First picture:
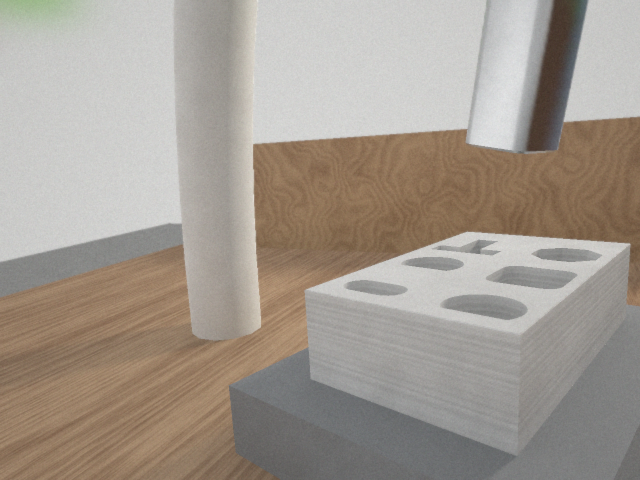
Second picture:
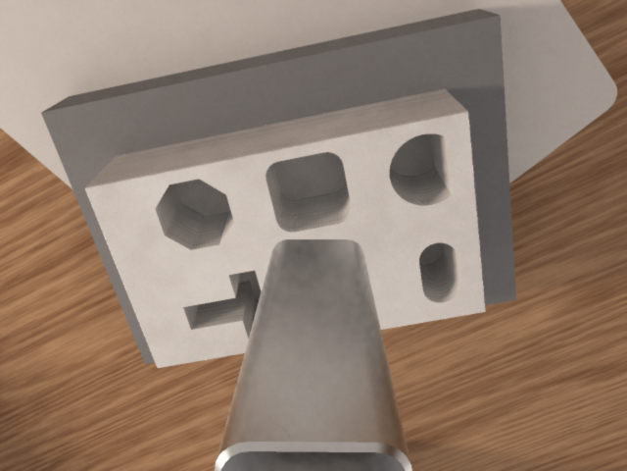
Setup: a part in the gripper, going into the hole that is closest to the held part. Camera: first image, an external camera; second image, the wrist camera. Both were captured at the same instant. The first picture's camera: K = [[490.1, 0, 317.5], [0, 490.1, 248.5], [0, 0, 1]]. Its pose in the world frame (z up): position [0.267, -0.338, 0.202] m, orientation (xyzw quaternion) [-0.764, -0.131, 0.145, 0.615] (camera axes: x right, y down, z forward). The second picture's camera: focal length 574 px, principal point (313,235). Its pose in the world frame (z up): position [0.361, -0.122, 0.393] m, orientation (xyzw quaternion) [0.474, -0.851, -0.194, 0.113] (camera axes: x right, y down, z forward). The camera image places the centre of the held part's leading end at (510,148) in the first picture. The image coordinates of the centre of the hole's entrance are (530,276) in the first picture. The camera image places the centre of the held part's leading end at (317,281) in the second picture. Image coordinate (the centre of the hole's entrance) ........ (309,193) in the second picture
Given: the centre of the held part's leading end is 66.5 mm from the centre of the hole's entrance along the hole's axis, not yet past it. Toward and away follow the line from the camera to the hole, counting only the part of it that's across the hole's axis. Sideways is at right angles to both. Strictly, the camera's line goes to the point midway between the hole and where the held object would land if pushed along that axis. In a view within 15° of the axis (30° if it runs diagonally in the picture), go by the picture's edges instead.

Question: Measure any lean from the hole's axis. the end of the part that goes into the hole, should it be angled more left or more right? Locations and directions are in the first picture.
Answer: right
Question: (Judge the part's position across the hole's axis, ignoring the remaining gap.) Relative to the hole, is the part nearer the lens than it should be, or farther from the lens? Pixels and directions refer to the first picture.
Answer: Farther
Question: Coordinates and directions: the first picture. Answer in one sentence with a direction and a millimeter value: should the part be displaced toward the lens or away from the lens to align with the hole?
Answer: It should be displaced 3.1 mm toward the lens.
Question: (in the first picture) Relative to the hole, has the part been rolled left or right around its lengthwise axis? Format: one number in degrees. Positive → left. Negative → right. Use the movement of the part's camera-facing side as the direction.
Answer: 11
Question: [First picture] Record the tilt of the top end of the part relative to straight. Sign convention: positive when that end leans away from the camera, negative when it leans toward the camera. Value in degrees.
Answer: -4°
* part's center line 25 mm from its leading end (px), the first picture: (519,97)
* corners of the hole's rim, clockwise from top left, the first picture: (480,280), (509,264), (581,272), (557,290)
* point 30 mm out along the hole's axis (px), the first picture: (532,219)
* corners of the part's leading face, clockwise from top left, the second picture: (274,241), (361,241), (359,321), (276,320)
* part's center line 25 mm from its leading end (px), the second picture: (317,307)
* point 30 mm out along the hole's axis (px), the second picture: (309,218)
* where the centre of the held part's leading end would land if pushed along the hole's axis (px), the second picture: (315,214)
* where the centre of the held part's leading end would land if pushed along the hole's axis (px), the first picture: (508,274)
